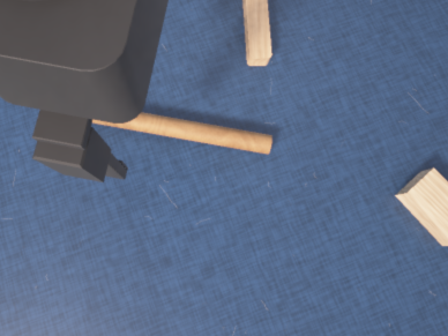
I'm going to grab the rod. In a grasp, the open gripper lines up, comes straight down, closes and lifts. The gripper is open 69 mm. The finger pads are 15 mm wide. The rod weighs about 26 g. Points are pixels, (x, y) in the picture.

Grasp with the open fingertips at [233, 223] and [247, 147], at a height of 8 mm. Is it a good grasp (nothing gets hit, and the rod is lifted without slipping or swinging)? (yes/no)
no
